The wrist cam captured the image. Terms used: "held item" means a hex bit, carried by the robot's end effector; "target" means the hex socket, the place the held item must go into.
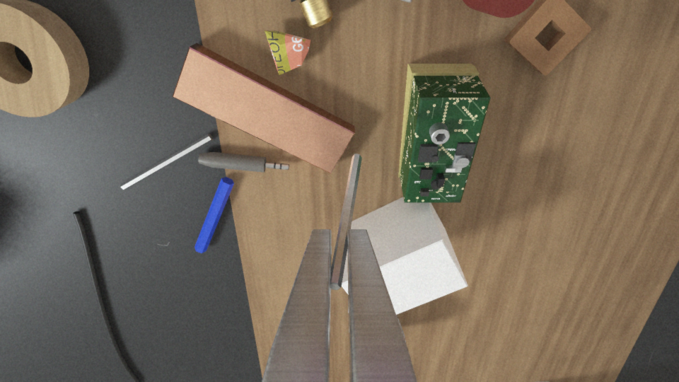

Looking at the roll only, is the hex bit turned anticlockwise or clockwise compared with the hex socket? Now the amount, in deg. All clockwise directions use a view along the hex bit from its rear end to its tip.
Hard to tell from this view: somewhere between 19° clockwise and 12° anticlockwise. I'd look again from closer, or from another side.
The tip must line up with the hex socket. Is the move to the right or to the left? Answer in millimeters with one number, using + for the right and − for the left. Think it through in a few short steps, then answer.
Tip at (357, 157), hex socket at (440, 137)
Gap along the axis ≈ 13.9 mm
Pushed straight in, it lands at (356, 138)
Its miss has a component of 83.2 px to the left
Scale that way ≈ 2.21 px/mm
Offset = 83.2 / 2.21 = 37.6 mm
Answer: 37.6
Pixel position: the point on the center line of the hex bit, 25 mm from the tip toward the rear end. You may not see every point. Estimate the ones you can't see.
(350, 196)
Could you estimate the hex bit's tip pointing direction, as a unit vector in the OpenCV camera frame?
[0.14, -0.67, 0.73]
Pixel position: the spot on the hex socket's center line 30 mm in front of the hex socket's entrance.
(454, 179)
